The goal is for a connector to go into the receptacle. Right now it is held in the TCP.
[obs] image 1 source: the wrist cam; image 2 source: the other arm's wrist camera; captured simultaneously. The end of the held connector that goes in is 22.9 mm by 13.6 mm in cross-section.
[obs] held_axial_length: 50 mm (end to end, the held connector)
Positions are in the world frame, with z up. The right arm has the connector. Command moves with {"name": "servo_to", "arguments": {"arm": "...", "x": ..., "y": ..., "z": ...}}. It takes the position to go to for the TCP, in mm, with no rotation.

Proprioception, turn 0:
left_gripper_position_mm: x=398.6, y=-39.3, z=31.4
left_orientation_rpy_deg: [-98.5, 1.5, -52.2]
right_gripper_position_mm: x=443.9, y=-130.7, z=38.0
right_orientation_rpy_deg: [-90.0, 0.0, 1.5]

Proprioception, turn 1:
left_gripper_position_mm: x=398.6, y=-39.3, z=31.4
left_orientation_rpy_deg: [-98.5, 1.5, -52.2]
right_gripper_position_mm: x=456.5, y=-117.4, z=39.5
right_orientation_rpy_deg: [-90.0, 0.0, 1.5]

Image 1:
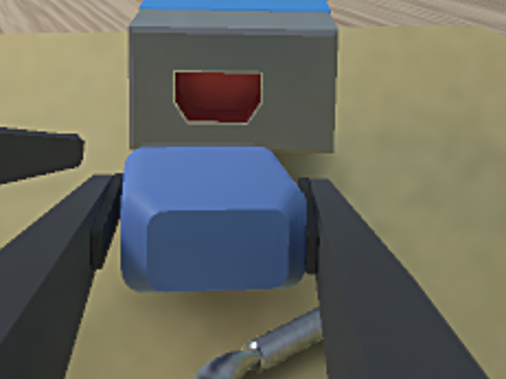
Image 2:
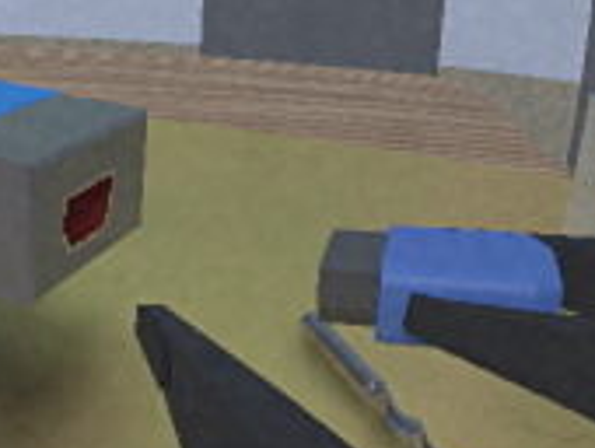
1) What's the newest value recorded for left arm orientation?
[-98.5, 1.5, -52.2]
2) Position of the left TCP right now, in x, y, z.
x=398.6, y=-39.3, z=31.4
